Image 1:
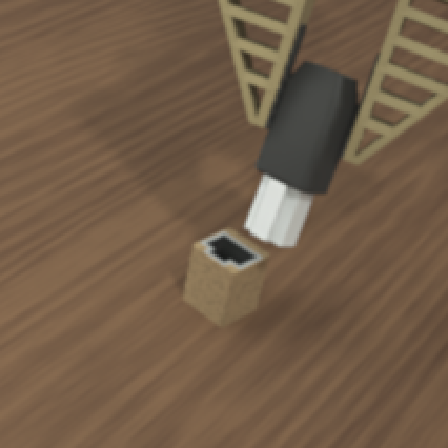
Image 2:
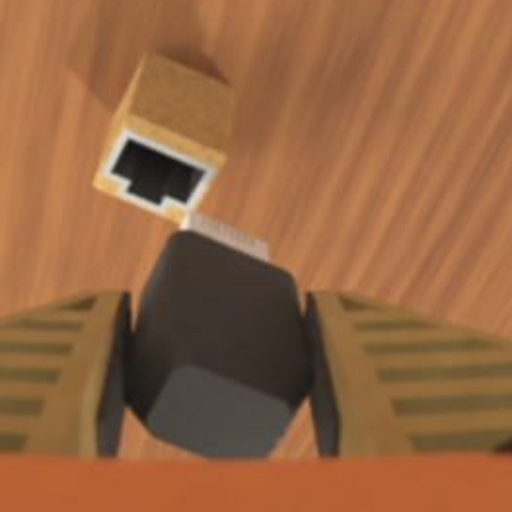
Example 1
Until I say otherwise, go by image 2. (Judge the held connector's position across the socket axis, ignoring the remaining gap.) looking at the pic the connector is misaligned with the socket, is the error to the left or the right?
to the right
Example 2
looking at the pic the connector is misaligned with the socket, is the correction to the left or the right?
to the left
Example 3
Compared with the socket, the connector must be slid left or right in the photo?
Left
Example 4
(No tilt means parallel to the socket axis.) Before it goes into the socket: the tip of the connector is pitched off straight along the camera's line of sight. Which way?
Away from the lens
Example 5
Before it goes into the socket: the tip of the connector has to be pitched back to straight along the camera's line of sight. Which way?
Toward the lens
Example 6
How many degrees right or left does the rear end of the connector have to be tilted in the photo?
2° left.
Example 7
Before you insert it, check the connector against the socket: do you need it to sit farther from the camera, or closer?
Closer
